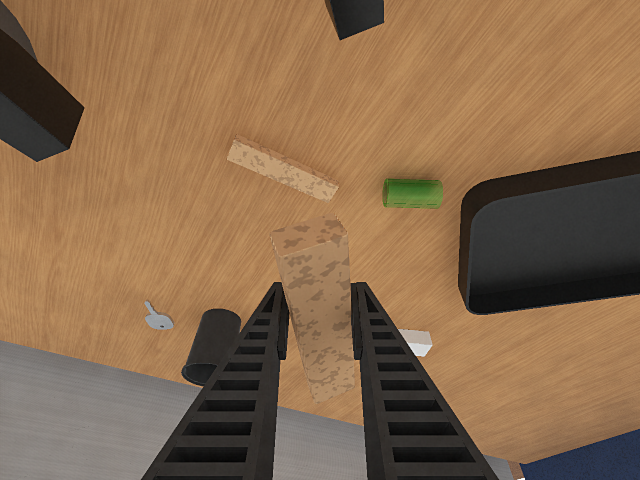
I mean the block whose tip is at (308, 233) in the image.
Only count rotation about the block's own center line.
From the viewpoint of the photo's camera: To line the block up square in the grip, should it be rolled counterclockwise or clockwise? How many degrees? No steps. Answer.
21° clockwise

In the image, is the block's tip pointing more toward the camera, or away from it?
toward

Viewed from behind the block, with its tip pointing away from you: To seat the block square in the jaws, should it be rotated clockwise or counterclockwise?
counterclockwise

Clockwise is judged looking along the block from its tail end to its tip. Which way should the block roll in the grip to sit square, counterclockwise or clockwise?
counterclockwise
